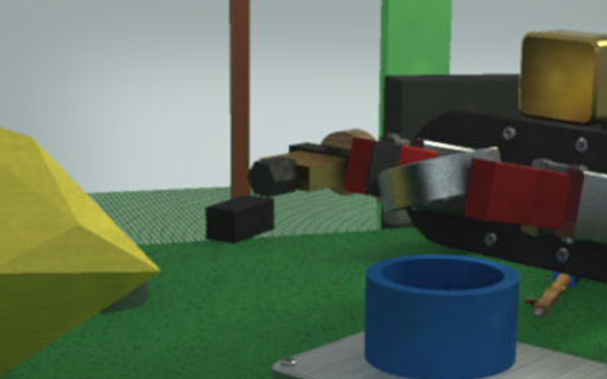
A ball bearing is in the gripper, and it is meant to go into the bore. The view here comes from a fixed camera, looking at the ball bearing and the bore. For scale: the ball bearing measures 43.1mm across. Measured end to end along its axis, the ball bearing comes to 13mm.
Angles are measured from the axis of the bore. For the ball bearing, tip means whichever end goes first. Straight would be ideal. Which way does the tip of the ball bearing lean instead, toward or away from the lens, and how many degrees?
Toward the lens, 14°
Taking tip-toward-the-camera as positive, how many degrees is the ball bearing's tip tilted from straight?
14 degrees
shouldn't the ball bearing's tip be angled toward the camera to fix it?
no
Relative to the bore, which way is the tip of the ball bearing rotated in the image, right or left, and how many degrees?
Right, 14 degrees
